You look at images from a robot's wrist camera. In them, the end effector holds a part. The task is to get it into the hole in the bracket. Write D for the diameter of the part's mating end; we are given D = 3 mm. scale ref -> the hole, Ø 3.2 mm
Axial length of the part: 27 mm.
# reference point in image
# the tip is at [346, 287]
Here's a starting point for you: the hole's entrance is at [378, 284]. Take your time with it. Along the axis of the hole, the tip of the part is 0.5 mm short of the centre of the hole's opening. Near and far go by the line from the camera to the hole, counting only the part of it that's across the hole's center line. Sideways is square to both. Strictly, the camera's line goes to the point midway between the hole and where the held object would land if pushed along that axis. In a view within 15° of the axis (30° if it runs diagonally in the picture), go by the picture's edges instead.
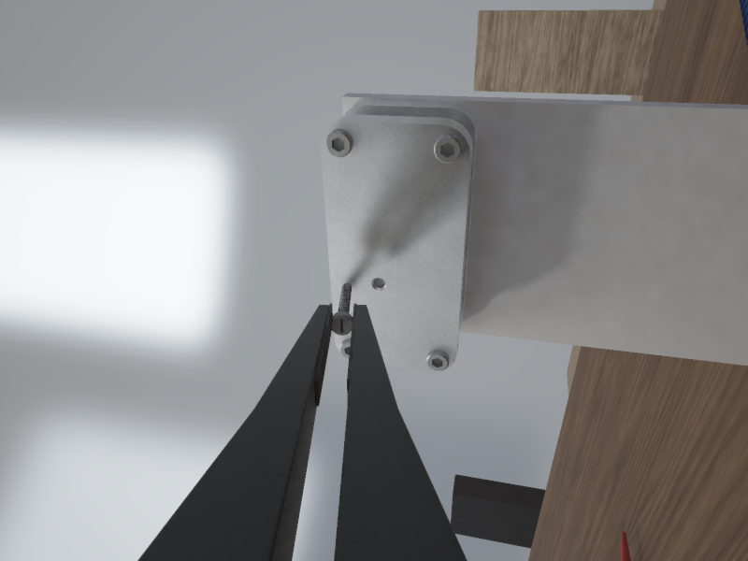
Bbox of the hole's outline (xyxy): [373, 279, 384, 289]
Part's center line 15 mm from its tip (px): [344, 307]
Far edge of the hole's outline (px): [376, 288]
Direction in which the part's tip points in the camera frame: [0.00, -0.34, 0.94]
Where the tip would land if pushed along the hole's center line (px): [347, 286]

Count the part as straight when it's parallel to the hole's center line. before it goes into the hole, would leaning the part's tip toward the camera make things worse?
no

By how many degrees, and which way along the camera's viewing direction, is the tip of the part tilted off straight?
15° away from the camera

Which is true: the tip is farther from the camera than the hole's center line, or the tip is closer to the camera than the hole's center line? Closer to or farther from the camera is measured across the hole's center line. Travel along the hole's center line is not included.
Farther

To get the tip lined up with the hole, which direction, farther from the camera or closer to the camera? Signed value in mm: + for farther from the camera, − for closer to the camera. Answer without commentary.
-5.7

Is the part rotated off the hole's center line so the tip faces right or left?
Left

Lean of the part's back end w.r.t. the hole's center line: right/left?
Right
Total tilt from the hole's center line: 17 degrees
